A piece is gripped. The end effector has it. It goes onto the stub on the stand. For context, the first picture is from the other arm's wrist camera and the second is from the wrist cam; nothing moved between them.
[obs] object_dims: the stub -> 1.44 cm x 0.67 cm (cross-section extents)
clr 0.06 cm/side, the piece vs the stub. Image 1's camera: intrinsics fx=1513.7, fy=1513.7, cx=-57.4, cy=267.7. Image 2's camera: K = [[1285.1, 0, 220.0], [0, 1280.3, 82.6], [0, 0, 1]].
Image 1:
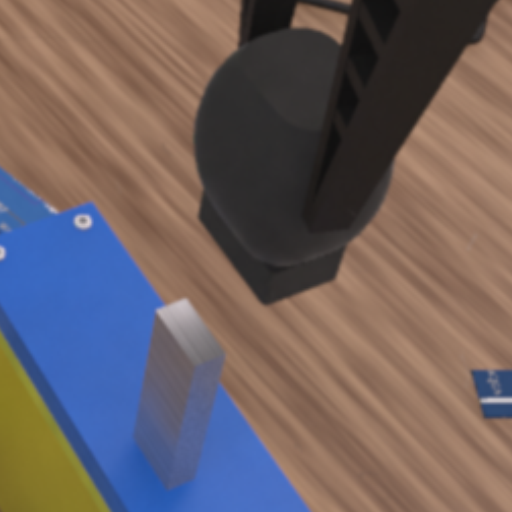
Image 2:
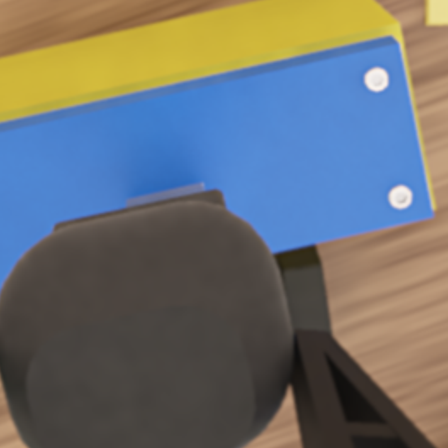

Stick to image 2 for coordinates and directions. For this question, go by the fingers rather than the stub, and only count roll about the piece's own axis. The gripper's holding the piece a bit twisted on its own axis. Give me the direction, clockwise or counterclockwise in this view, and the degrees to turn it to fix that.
Clockwise, 16°
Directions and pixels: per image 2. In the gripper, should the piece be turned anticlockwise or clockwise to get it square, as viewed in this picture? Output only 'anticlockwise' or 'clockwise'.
clockwise
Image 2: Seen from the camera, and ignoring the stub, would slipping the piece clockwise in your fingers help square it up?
Yes
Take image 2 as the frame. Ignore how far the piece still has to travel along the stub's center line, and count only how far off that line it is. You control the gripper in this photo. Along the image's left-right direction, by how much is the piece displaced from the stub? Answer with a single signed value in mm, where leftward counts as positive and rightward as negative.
+2.8 mm
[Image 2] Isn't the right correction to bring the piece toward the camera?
No
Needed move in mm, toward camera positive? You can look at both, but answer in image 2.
-12.3 mm
